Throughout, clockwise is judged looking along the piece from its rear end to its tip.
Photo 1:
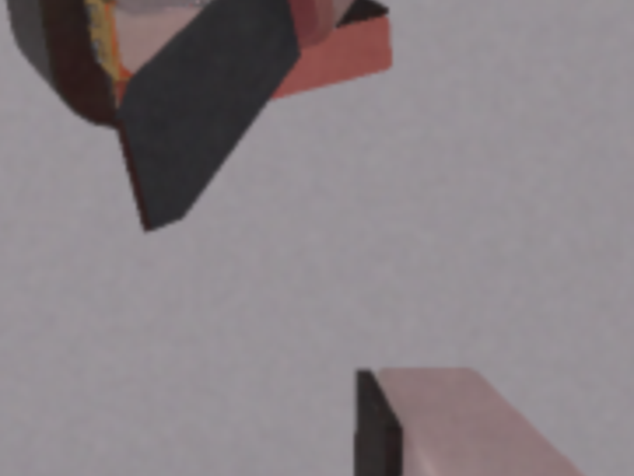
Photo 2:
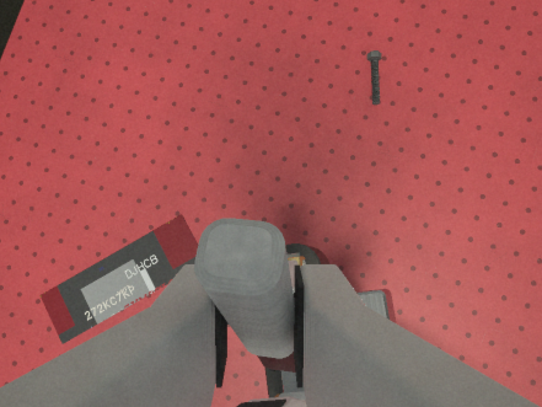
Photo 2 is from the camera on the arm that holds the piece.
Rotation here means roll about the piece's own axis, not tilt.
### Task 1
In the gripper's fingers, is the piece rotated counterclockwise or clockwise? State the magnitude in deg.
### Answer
8° clockwise
